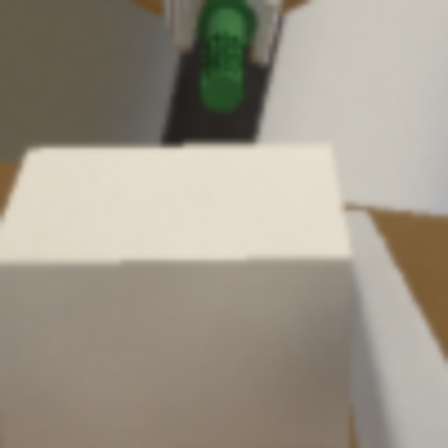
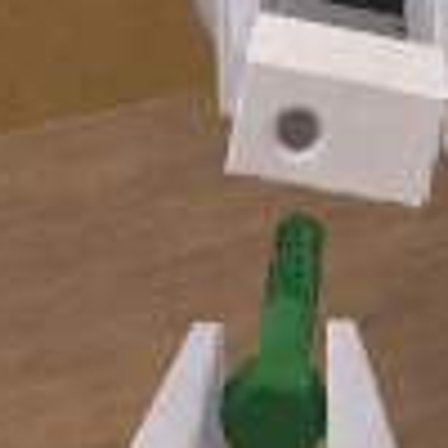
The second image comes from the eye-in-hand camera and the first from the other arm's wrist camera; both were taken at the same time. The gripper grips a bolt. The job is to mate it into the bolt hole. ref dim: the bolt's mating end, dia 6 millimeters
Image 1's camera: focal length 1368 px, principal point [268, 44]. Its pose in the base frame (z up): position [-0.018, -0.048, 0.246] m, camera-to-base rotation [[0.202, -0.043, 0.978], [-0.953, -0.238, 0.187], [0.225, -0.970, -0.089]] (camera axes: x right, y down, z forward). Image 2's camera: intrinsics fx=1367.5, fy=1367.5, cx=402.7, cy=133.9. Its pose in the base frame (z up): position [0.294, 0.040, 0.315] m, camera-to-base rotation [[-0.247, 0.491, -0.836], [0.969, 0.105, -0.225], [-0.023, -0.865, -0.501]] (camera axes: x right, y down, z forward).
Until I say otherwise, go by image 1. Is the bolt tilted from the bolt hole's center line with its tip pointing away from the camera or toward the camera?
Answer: Toward

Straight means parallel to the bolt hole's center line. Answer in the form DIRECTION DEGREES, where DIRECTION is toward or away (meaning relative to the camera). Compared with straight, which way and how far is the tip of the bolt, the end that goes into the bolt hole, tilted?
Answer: toward 2

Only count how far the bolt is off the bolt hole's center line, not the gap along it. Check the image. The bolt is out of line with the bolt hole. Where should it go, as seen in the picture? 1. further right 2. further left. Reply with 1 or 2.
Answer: 1

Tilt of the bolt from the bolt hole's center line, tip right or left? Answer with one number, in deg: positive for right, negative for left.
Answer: -1
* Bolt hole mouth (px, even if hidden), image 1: [237, 234]
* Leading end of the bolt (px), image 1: [222, 91]
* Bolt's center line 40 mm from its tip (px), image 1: [226, 21]
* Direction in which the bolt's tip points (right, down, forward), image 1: [0.02, 0.26, -0.97]
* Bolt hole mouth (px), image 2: [297, 133]
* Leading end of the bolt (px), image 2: [300, 234]
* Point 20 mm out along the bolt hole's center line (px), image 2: [291, 179]
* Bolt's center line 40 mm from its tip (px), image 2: [274, 413]
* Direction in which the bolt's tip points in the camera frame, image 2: [-0.01, -0.36, 0.93]
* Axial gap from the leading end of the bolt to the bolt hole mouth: 42.1 mm
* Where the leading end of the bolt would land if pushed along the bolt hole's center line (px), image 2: [311, 126]
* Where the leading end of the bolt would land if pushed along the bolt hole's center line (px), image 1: [220, 221]

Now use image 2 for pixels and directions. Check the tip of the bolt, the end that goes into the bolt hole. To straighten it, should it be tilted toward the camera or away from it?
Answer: Away from it
